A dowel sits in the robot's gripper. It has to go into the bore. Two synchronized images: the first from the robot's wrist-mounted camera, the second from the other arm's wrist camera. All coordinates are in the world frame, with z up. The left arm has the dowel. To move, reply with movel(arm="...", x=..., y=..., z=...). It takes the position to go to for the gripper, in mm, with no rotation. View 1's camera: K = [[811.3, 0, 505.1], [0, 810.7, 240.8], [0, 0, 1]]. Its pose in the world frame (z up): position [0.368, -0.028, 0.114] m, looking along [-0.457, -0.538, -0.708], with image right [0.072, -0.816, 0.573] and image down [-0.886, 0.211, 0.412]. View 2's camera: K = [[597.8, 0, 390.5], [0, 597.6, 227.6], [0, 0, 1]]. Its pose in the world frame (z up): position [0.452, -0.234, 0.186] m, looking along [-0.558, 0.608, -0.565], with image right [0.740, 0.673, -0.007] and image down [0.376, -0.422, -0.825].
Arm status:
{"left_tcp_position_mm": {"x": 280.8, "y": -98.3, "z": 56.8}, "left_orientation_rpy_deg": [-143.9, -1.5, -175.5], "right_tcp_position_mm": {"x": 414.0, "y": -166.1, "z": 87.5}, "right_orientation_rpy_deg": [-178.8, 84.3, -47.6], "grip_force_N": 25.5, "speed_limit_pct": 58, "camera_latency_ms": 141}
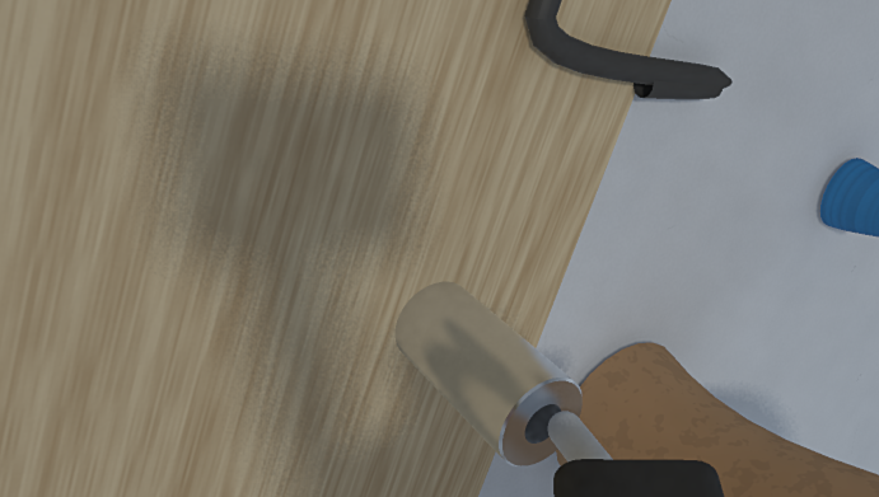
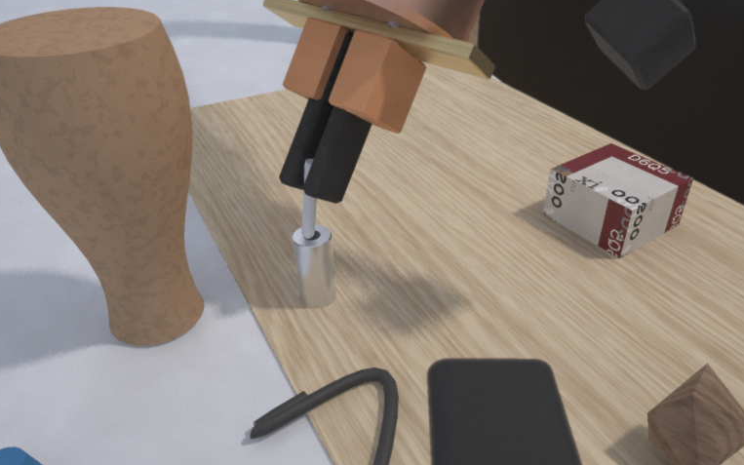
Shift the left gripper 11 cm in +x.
movel(arm="left", x=390.8, y=-98.3, z=56.8)
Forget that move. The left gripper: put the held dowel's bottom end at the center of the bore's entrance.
movel(arm="left", x=280.6, y=-95.7, z=56.6)
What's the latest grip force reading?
25.5 N
